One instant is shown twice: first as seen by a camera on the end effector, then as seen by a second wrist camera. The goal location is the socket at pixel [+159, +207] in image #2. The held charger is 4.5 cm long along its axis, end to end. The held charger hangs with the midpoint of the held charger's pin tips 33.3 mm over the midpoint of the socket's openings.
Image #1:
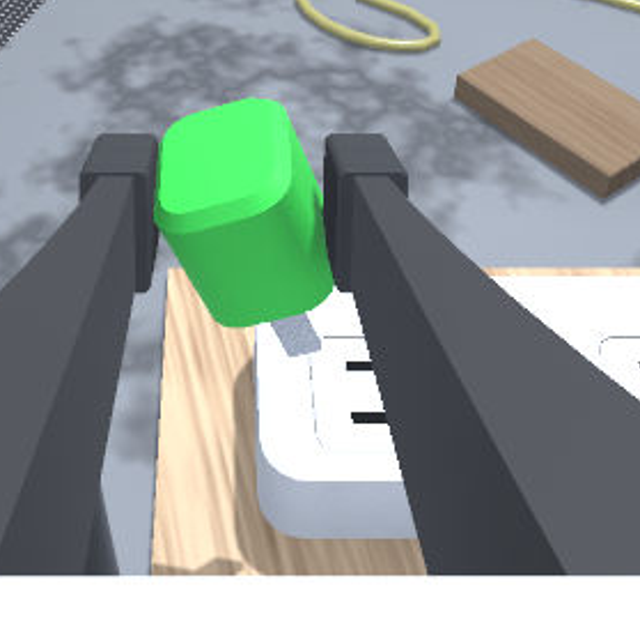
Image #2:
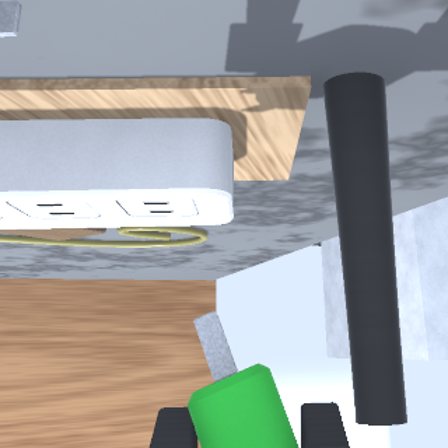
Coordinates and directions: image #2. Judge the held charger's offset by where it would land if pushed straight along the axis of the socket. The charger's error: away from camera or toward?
Toward the camera.

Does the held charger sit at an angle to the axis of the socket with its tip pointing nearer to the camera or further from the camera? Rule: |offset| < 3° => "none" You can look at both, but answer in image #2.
Further

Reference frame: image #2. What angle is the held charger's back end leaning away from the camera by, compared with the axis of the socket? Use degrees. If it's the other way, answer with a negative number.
-4

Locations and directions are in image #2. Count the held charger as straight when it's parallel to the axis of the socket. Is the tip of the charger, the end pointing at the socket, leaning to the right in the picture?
No

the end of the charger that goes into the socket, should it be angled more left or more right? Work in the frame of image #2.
right

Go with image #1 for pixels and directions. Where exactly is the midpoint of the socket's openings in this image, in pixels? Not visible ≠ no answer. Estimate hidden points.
(366, 391)

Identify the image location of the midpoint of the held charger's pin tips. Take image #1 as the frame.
(303, 323)

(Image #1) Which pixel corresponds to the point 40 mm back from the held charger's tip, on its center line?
(227, 175)

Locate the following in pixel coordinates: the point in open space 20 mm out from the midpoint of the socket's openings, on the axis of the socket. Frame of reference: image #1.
(375, 330)

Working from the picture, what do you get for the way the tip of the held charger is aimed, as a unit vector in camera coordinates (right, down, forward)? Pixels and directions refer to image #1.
[0.35, 0.73, 0.59]

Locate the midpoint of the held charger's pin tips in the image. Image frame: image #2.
(205, 316)

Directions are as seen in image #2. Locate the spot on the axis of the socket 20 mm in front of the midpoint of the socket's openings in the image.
(156, 272)

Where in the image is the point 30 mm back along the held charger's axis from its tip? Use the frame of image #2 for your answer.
(244, 427)

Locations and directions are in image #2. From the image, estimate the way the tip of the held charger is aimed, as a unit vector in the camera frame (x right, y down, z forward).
[-0.38, -0.86, 0.34]

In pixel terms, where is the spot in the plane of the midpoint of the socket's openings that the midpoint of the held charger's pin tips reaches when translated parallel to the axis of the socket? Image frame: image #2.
(207, 200)

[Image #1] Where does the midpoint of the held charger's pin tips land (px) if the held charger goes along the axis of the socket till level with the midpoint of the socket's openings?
(295, 429)
